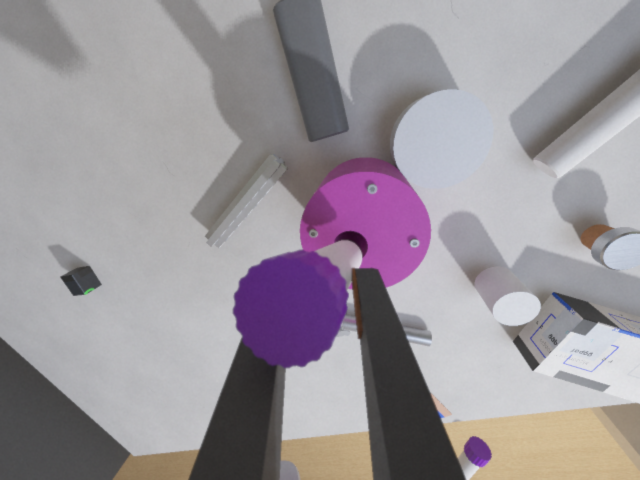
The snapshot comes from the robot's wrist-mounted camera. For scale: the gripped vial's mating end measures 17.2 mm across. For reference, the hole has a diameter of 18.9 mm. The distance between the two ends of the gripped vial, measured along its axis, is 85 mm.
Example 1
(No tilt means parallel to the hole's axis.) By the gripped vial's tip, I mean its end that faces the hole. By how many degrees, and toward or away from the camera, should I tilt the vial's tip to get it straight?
20 degrees, toward the camera.

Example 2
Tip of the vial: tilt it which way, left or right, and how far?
6° to the left

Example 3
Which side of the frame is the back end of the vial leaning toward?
Left

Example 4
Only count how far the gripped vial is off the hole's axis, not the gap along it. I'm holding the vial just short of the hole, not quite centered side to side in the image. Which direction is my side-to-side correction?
Rightward.

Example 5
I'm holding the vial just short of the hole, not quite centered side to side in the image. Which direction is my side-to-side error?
Leftward.

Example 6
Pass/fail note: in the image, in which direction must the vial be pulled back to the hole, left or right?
Right
